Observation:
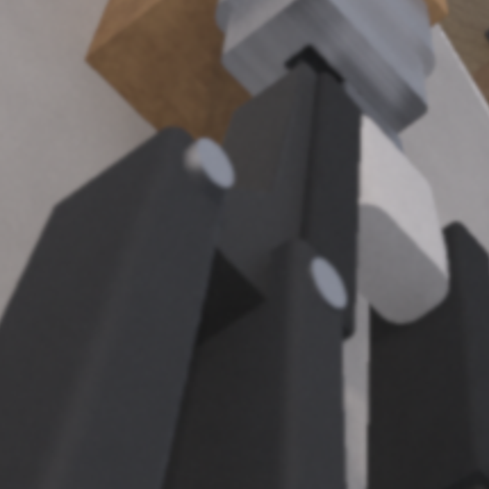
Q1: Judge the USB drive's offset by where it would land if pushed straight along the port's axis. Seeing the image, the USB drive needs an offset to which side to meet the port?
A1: The left

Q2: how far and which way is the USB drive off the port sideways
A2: 4.6 mm right

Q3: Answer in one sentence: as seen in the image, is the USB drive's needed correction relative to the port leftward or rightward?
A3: Its needed correction is leftward.

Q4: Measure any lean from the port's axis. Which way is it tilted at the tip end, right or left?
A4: left

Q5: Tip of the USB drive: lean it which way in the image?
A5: Right

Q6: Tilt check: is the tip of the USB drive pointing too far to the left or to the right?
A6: left

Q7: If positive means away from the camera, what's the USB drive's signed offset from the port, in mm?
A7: +3.0 mm

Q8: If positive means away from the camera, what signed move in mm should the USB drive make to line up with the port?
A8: -3.0 mm
